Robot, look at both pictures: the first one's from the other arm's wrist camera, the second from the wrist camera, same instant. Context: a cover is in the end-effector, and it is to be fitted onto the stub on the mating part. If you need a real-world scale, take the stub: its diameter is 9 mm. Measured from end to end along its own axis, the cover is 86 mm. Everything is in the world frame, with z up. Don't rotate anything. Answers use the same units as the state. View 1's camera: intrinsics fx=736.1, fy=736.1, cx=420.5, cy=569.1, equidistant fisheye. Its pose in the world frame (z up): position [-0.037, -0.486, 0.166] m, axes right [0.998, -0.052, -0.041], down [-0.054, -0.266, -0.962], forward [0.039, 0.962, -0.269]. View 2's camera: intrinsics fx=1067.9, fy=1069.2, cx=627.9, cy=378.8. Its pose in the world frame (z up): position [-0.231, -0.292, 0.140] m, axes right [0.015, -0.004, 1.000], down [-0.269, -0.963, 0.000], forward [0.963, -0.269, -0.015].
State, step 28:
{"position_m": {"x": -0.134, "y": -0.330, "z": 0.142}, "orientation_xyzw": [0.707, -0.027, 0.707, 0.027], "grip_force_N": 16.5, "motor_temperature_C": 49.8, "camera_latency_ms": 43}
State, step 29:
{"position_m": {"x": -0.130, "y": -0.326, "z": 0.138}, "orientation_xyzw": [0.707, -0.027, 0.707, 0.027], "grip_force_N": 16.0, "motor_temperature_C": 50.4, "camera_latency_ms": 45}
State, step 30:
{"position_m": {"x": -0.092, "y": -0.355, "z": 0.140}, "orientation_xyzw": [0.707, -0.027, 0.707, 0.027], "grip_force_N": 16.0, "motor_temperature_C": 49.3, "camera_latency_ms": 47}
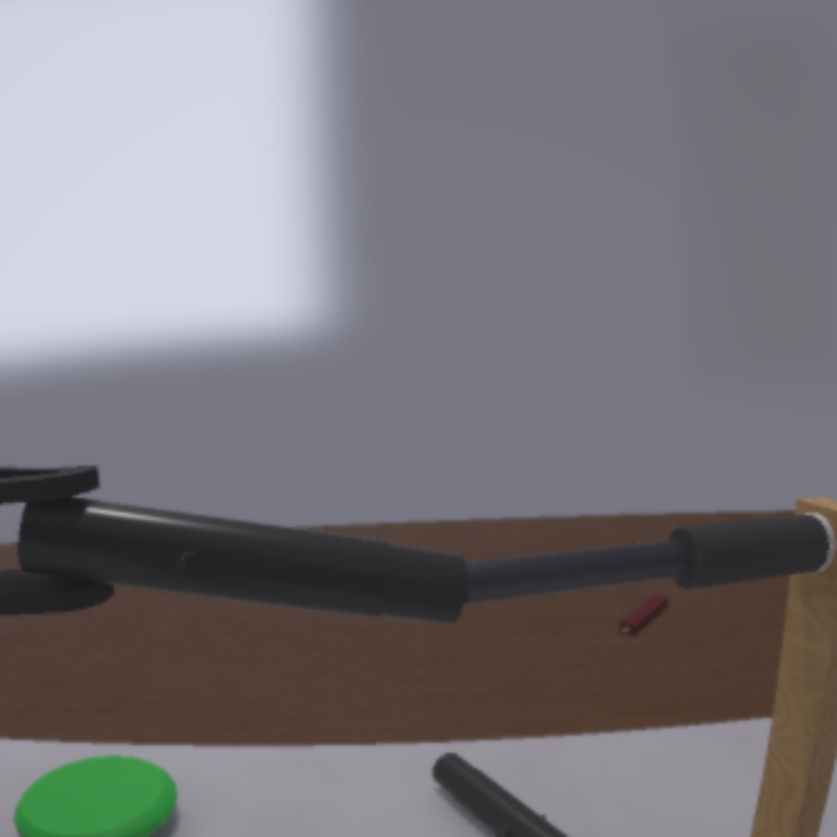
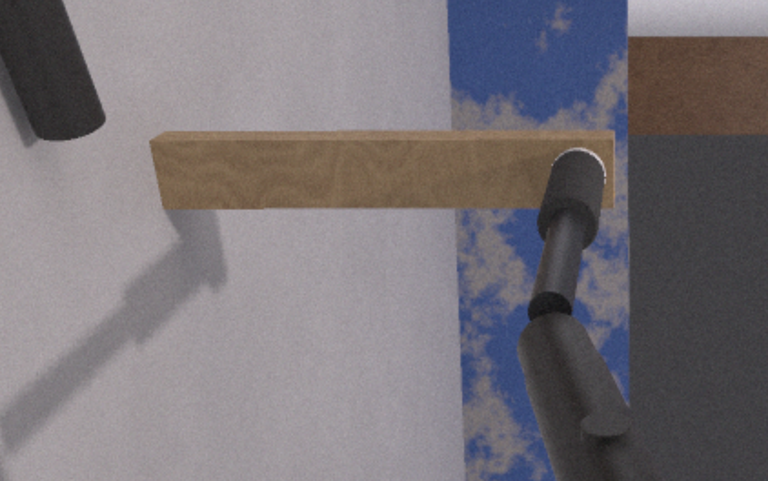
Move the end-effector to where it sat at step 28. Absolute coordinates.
{"x": -0.134, "y": -0.330, "z": 0.142}
